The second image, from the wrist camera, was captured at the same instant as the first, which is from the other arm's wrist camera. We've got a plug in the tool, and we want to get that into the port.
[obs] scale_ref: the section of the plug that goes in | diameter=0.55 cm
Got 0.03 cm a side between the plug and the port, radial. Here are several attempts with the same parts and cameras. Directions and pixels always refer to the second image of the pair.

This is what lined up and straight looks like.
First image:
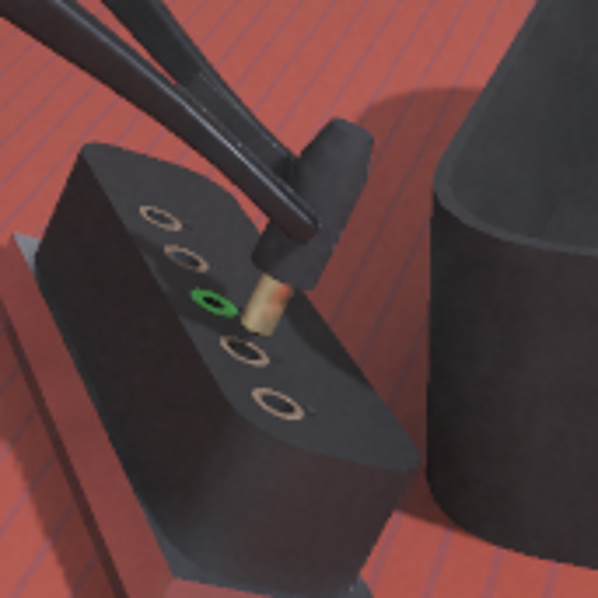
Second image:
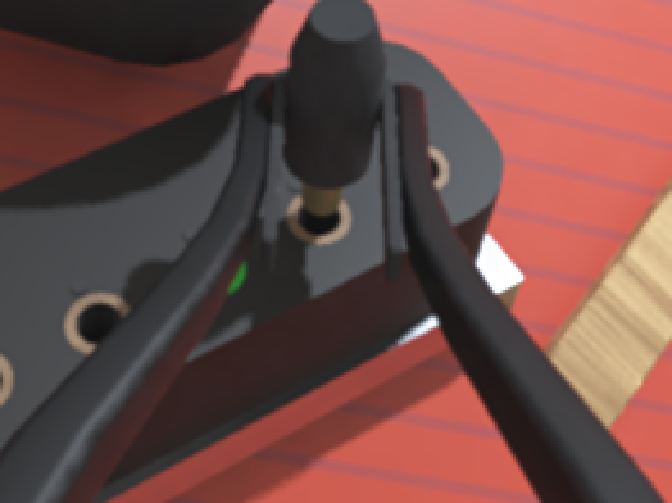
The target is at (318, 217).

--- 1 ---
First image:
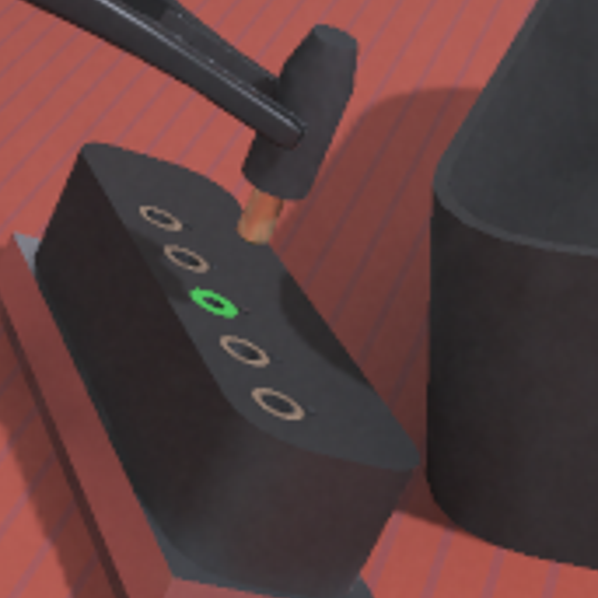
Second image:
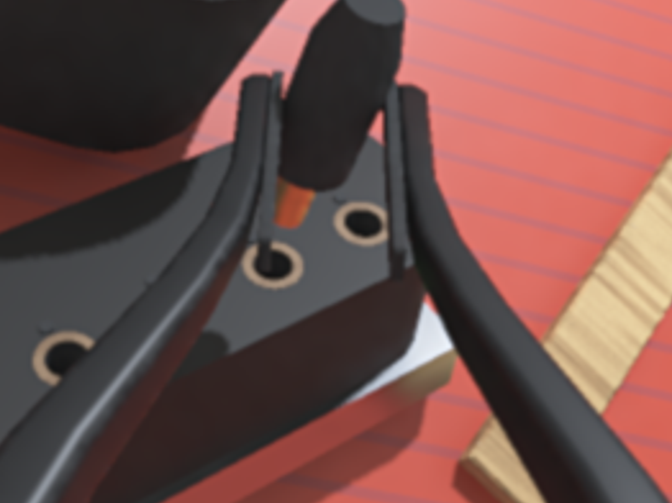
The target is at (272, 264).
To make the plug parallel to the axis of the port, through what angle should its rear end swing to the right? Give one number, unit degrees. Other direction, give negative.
-11
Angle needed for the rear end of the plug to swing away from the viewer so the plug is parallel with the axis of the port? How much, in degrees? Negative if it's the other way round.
0
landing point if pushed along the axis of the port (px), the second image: (271, 302)
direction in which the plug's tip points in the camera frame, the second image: [-0.27, 0.73, 0.63]
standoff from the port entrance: 17 mm

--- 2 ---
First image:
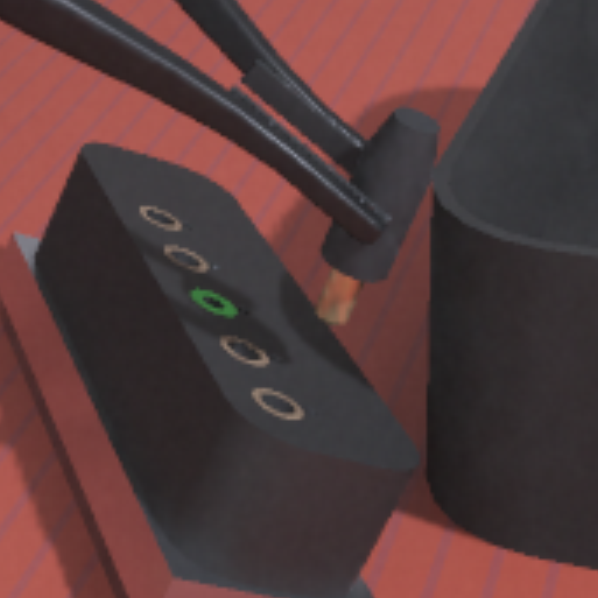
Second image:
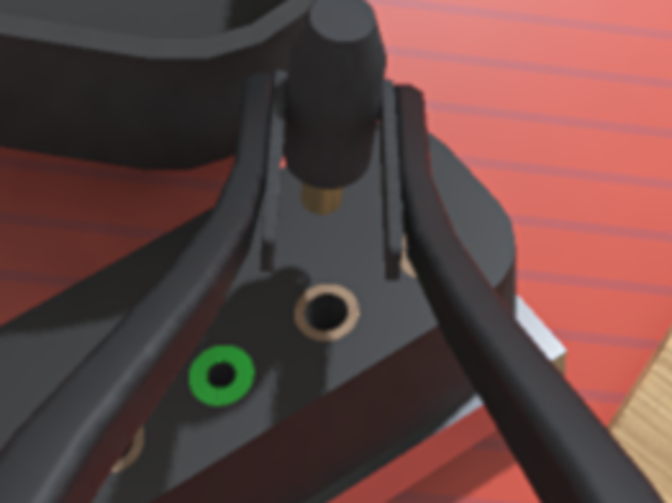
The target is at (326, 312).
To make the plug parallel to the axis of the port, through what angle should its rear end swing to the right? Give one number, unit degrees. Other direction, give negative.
-10
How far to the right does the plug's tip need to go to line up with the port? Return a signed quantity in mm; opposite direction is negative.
-2
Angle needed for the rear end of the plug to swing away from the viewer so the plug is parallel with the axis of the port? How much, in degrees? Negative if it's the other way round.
4
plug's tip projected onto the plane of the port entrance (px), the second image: (330, 250)
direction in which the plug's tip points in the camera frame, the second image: [-0.03, 0.64, 0.77]
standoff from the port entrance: 12 mm
